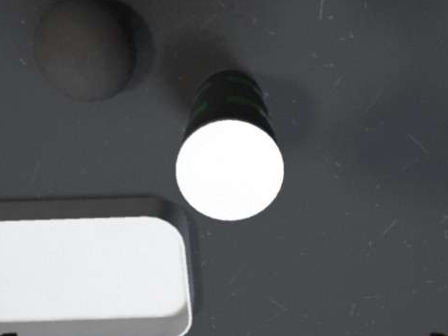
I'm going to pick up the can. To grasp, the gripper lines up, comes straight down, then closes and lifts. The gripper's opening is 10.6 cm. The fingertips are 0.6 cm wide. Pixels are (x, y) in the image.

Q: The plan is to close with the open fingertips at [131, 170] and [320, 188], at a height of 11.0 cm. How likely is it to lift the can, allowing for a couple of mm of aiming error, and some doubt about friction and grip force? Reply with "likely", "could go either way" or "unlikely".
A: could go either way
